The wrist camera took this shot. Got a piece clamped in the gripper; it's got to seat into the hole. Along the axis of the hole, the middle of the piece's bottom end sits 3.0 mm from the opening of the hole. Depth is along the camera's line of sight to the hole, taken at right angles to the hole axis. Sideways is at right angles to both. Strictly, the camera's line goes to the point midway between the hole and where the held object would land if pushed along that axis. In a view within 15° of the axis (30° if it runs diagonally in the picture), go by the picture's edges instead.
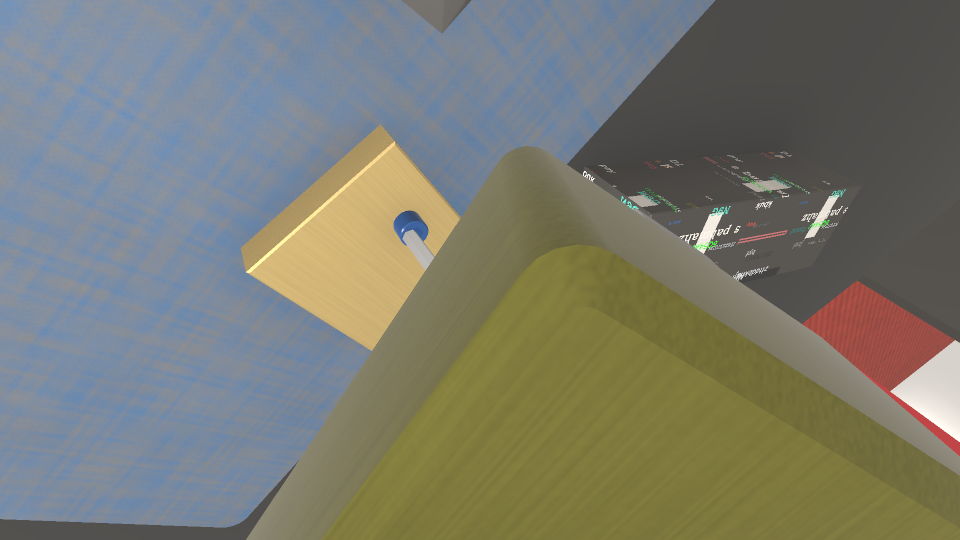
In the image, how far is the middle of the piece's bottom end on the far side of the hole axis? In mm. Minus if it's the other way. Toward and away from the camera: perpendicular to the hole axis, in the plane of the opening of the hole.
-3.4

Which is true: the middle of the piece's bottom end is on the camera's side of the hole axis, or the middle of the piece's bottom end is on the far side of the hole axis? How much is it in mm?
Camera's side, 3.4 mm

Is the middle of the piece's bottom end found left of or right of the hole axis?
Left

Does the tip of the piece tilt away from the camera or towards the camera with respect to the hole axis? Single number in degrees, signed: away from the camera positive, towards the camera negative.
-8

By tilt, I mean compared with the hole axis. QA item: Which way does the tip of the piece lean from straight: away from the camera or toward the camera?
The tip leans 8° toward the camera.

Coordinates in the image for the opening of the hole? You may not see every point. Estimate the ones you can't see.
(414, 234)

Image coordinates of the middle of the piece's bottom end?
(409, 235)

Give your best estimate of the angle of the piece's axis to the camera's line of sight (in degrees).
47°

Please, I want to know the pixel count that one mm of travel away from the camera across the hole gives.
2.3

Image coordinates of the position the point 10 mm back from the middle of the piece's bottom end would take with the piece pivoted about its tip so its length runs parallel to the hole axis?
(420, 251)

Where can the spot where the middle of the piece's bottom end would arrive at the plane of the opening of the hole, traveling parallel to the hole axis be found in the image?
(406, 230)
